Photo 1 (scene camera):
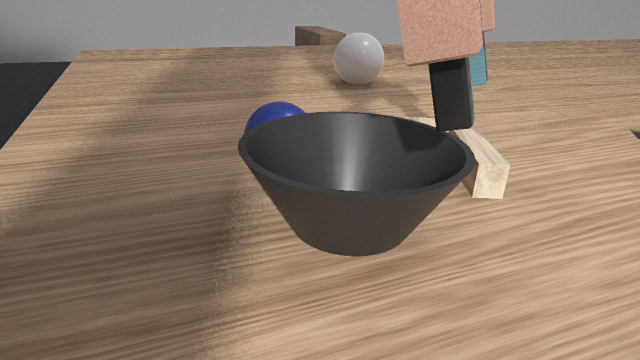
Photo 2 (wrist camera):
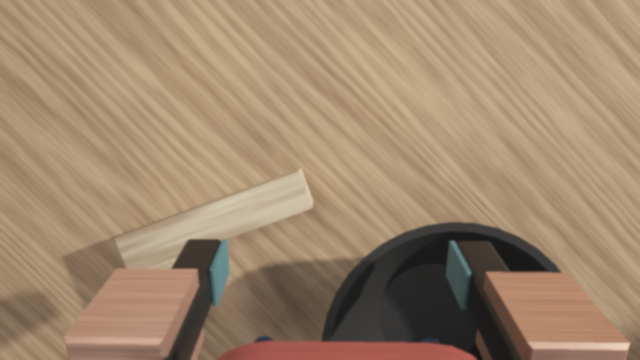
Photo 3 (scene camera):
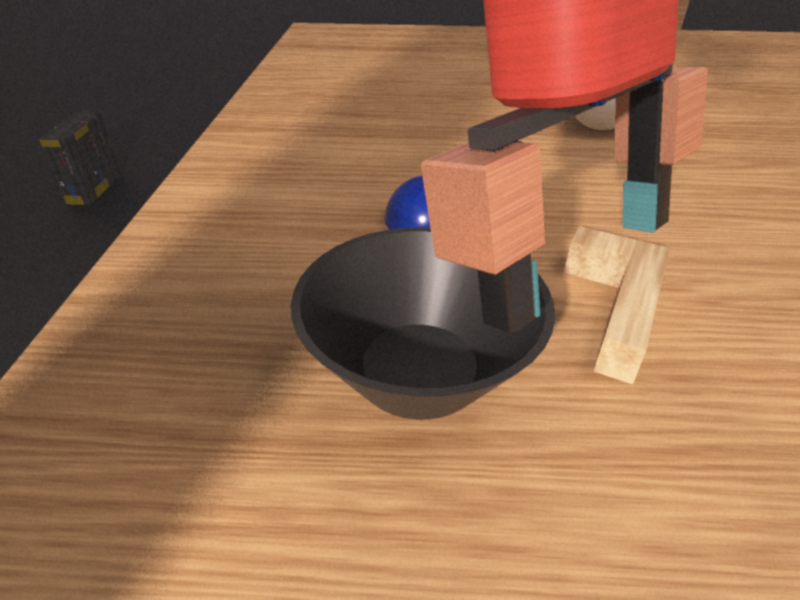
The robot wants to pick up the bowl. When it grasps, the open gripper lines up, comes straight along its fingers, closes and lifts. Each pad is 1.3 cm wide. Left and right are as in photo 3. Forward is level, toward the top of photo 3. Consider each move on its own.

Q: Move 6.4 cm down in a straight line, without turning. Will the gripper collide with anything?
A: Yes

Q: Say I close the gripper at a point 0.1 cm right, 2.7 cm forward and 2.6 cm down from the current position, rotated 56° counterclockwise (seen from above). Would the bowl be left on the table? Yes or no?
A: Yes

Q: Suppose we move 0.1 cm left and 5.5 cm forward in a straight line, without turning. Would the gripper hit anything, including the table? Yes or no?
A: No

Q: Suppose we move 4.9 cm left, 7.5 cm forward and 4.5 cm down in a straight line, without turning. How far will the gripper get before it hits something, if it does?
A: About 7.3 cm
